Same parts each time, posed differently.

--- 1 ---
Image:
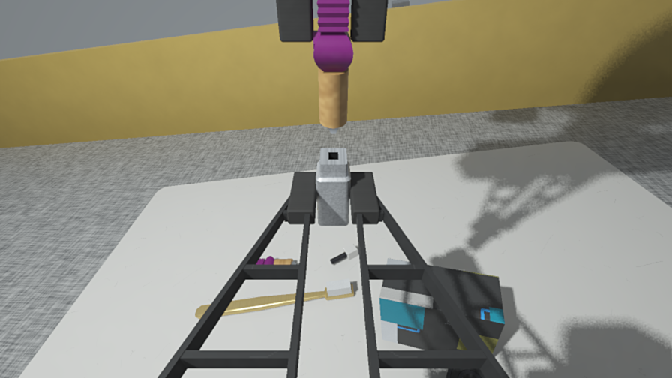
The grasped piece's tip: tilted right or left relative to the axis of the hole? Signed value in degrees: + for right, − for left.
0.0
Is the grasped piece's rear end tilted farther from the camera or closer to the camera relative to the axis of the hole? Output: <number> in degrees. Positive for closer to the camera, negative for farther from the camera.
0.0
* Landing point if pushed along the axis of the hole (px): (333, 156)

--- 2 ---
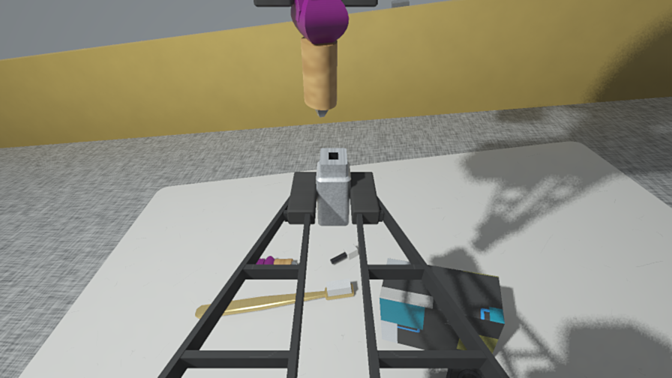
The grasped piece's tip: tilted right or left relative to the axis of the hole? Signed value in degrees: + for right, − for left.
-0.1
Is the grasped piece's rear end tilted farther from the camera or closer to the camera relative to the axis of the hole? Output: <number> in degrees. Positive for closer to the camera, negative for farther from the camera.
2.1
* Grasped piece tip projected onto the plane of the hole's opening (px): (322, 167)

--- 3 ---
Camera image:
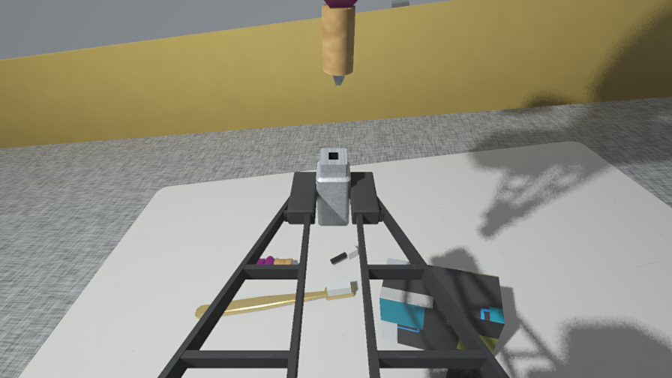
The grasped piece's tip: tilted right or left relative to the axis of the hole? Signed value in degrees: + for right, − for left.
0.0
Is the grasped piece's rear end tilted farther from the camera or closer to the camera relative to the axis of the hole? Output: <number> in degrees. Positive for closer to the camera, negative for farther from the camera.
0.6
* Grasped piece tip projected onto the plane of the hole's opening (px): (337, 154)

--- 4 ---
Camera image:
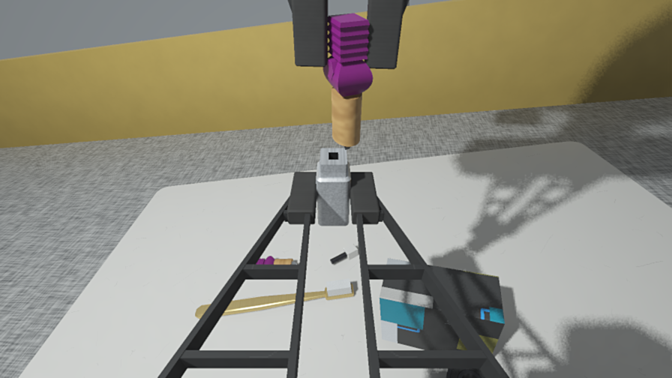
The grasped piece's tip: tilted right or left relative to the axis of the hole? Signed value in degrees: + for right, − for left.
0.7
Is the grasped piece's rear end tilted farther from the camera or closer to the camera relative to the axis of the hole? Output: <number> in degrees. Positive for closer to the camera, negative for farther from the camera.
3.7
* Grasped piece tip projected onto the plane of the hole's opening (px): (345, 154)

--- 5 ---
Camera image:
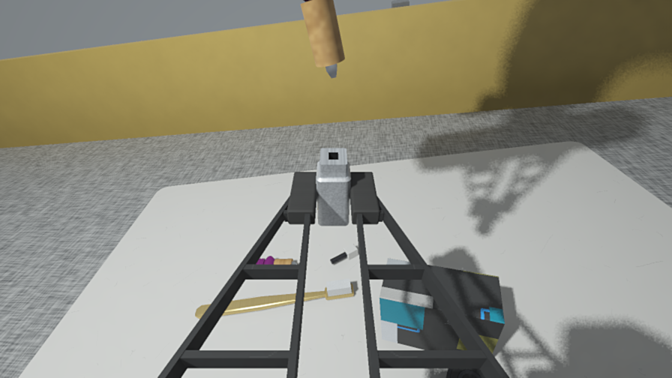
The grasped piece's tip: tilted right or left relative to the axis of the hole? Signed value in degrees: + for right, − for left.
13.3
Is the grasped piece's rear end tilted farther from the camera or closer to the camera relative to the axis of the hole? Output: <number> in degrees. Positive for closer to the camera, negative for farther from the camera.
-5.8
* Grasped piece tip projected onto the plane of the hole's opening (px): (333, 152)

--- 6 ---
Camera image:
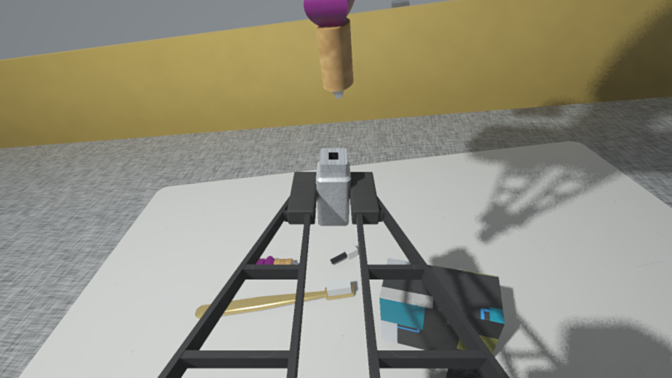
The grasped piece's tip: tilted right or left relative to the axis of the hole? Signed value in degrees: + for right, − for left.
5.7
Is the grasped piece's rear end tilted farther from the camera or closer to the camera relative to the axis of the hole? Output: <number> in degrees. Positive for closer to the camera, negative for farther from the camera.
4.7
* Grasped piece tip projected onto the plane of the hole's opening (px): (338, 156)

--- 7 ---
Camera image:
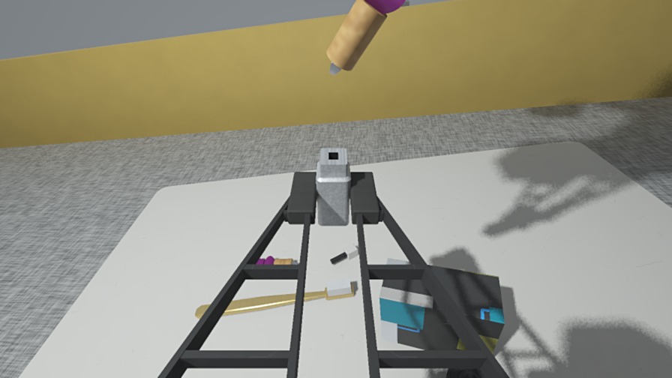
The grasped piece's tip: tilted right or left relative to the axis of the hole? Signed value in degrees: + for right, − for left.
-31.7
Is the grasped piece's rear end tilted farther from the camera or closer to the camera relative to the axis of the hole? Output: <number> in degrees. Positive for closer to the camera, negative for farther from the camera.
6.4
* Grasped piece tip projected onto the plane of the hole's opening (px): (332, 154)

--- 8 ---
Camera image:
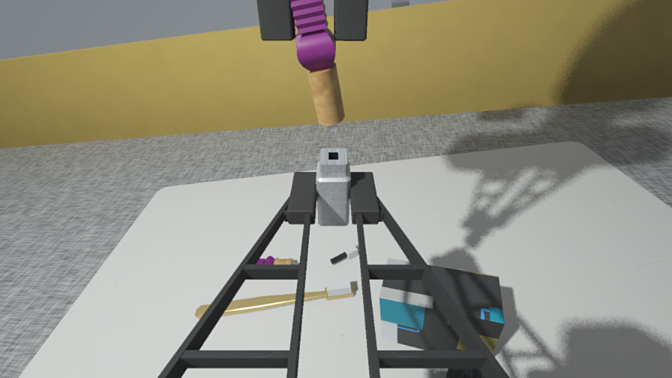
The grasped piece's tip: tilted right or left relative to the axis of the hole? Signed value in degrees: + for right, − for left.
10.7
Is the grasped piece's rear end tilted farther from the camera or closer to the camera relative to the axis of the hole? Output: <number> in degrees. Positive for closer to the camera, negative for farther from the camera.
-1.9
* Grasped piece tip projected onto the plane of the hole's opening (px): (334, 153)
